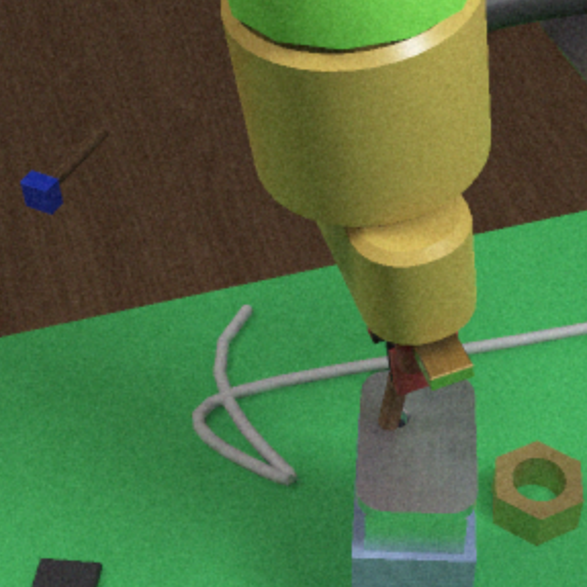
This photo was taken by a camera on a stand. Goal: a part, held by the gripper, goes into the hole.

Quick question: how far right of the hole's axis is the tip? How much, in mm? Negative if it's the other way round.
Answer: -2.6
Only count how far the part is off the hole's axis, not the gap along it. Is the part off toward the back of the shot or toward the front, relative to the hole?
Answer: Toward the front
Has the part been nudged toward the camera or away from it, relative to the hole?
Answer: Toward it
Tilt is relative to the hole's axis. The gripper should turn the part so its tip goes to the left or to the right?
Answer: So the tip goes to the right.
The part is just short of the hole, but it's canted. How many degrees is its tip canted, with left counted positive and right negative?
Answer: +8°
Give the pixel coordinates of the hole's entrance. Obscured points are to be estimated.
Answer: (395, 417)
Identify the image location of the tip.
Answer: (388, 422)
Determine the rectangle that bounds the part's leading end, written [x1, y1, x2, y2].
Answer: [378, 415, 398, 430]
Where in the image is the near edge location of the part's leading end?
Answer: (388, 430)
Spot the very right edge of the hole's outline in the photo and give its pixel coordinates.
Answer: (407, 417)
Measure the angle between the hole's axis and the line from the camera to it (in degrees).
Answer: 40
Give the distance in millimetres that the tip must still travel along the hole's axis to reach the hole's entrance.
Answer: 0.8 mm
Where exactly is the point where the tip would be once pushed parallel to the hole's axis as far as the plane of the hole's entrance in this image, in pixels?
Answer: (388, 424)
